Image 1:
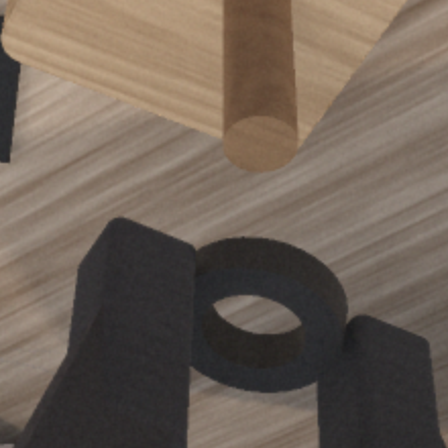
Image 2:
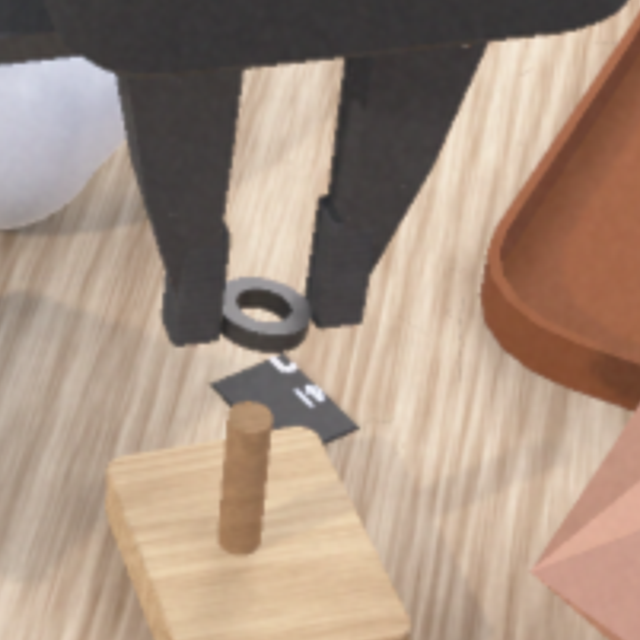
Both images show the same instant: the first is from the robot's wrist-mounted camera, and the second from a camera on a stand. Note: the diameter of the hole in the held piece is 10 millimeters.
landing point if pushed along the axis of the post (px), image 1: (257, 145)
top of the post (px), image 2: (249, 417)
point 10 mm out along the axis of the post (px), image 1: (262, 210)
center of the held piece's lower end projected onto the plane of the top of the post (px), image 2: (250, 415)
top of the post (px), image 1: (260, 144)
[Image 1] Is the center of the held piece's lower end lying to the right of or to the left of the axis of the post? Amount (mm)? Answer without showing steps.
left, 0.4 mm
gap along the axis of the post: 22.0 mm
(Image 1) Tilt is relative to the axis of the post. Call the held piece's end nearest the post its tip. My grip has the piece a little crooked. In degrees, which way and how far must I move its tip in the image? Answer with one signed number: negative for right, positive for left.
10°
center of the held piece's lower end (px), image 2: (258, 325)
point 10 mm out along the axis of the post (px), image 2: (253, 376)
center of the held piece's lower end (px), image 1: (260, 298)
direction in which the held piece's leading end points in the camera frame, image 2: [-0.10, 0.82, 0.57]
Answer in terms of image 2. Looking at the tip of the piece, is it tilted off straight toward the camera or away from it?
Toward
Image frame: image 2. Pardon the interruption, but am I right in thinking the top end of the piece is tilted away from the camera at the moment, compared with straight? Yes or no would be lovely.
Yes
